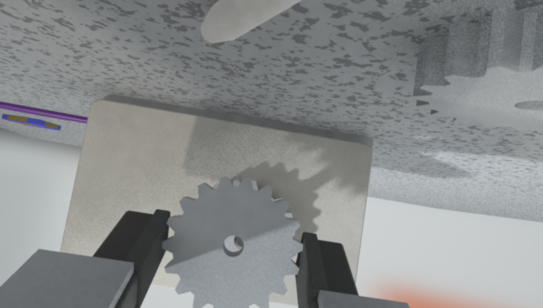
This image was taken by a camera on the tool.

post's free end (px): (242,241)
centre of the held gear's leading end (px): (234,241)
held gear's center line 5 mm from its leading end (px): (233,244)
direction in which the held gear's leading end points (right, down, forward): [-0.07, 0.08, 0.99]
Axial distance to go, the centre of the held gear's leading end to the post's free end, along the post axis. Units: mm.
Hard to tell from nearly end-on: roughly 0 to 9 mm. A look from the side would help.
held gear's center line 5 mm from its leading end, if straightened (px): (233,243)
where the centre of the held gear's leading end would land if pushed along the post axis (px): (234,240)
